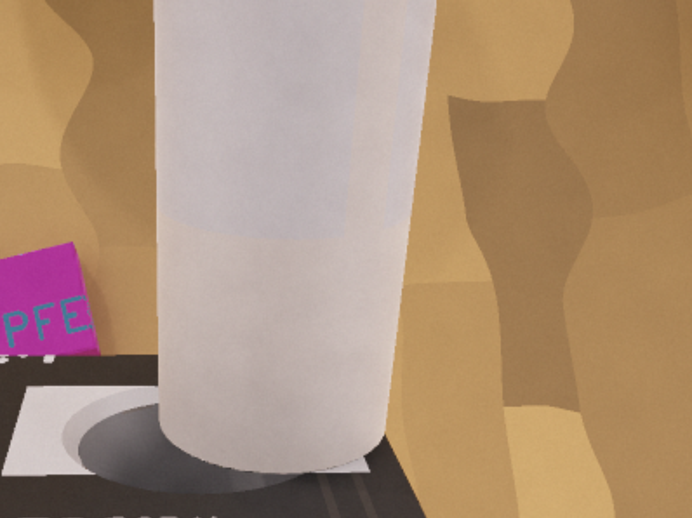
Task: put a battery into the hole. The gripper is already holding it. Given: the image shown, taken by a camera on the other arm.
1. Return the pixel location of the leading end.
[271, 422]

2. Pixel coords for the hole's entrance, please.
[196, 431]

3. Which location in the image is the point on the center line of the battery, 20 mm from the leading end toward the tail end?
[284, 169]

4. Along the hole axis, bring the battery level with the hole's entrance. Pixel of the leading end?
[270, 429]

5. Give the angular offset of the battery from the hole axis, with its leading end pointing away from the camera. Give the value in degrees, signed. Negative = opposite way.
3

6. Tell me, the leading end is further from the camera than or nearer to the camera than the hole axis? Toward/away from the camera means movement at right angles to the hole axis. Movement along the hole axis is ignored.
Further

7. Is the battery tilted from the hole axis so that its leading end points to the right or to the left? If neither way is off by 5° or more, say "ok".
ok
